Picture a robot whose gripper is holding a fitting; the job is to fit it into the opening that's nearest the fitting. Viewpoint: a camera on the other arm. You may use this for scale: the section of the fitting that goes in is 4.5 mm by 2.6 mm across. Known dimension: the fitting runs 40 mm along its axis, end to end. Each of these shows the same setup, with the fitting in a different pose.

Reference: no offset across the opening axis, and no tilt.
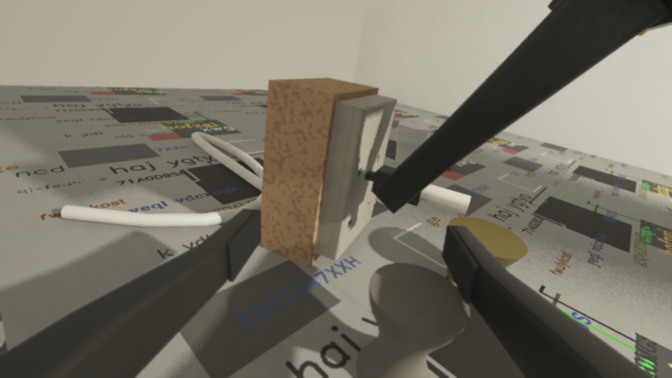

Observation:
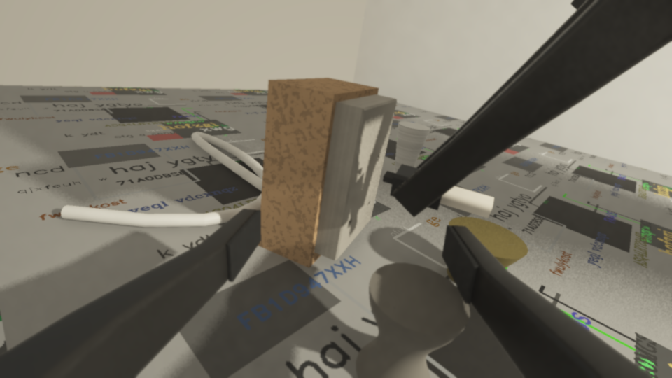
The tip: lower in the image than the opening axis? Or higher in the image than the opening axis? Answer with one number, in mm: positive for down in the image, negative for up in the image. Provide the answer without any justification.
-1.6

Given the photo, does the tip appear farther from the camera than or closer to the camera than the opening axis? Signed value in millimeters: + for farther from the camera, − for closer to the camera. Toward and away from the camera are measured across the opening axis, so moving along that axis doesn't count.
-0.6

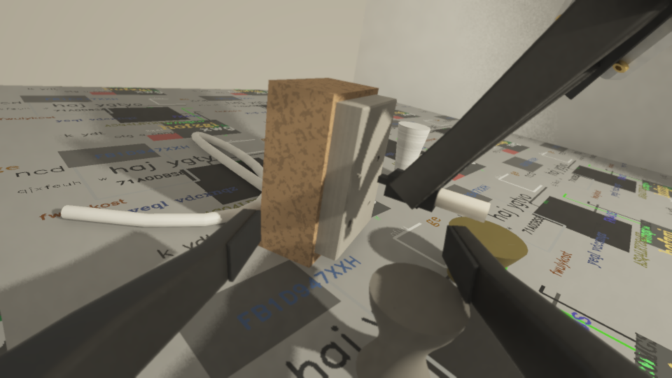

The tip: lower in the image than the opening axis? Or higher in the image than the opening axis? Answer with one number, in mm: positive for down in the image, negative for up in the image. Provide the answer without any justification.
-0.3

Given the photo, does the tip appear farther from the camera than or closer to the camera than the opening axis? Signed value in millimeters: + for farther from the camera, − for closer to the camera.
-3.9

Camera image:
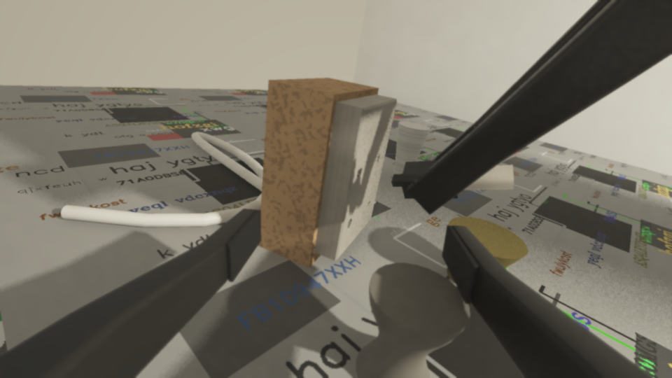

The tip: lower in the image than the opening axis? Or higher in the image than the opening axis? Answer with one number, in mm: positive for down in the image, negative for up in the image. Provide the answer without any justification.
-0.8

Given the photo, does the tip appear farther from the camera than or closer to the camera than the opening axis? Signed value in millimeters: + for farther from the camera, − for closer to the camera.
-5.1

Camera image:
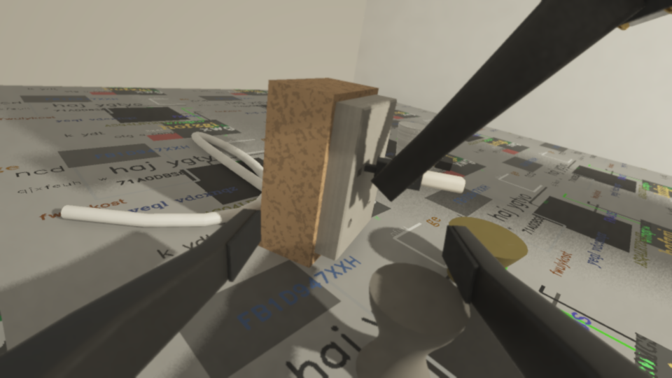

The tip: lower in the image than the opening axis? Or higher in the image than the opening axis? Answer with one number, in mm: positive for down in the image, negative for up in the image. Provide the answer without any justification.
-2.7

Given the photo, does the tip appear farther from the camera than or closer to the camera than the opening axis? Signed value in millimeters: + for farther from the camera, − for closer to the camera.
2.1

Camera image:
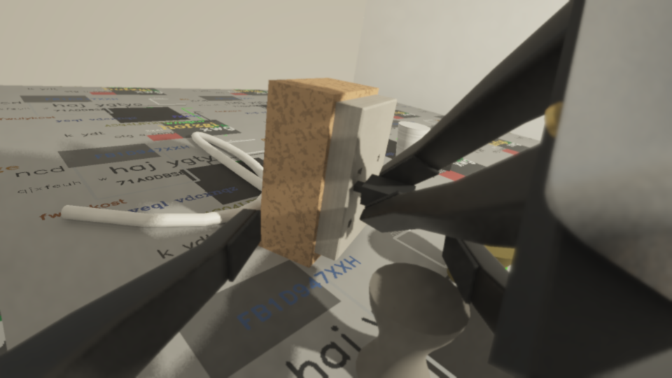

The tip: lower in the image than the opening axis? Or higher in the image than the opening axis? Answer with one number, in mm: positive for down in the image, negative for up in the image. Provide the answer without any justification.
5.7

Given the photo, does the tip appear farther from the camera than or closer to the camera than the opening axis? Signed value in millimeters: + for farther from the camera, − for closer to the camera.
-0.5

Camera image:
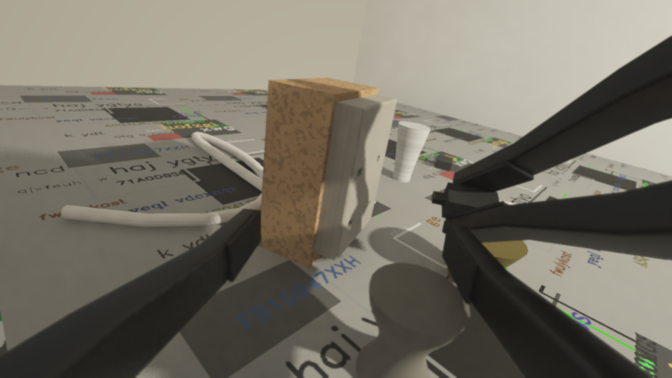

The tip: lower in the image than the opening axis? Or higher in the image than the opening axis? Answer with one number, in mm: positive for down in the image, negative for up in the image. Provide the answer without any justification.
0.9

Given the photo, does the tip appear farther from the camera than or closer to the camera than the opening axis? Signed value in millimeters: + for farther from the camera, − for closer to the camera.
0.9

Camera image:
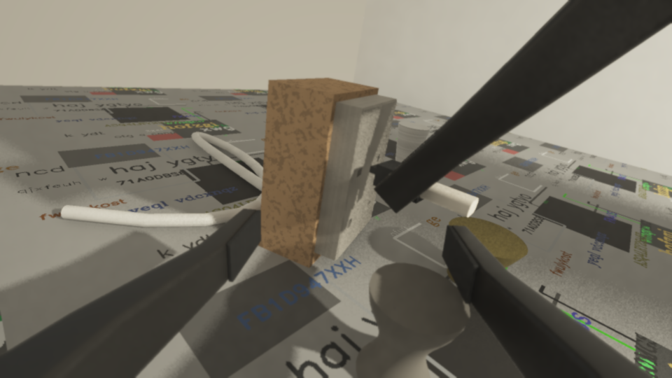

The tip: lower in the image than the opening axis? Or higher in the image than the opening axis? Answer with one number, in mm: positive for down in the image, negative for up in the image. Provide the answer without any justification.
-3.2

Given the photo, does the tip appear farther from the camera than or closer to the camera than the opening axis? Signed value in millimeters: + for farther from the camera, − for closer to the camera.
-3.3
